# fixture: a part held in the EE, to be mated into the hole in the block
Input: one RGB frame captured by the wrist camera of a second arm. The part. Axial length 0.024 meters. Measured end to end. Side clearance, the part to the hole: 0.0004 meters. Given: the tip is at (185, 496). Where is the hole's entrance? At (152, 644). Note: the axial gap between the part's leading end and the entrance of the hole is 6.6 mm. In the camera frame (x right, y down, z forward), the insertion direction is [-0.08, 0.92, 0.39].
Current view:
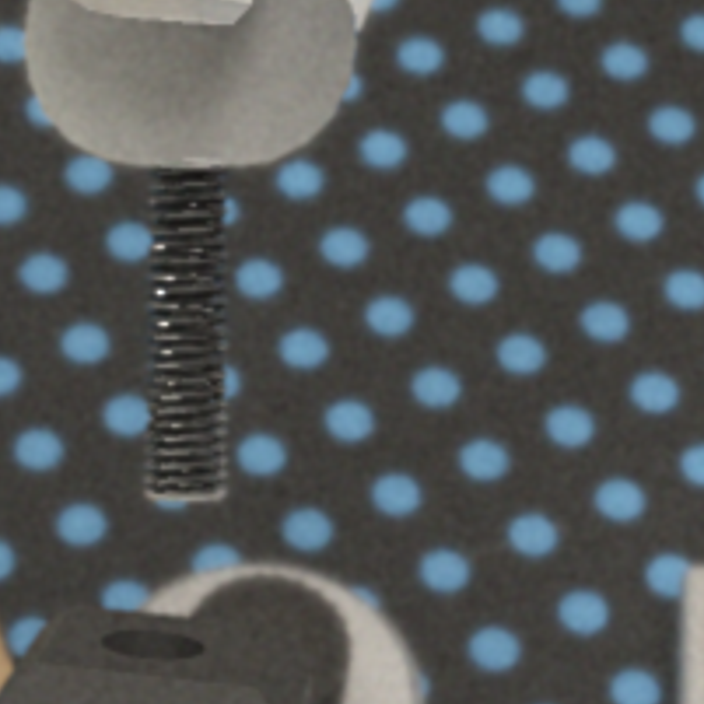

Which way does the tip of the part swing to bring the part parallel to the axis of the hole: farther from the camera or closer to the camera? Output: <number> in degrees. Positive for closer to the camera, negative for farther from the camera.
-3
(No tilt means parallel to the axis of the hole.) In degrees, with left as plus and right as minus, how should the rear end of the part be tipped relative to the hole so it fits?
-4°
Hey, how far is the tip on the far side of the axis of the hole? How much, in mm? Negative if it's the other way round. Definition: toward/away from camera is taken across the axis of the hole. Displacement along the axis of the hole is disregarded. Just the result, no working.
+1.8
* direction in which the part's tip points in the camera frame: [-0.01, 0.94, 0.34]
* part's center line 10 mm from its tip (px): (188, 269)
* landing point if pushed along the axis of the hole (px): (173, 635)
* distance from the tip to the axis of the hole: 2.1 mm
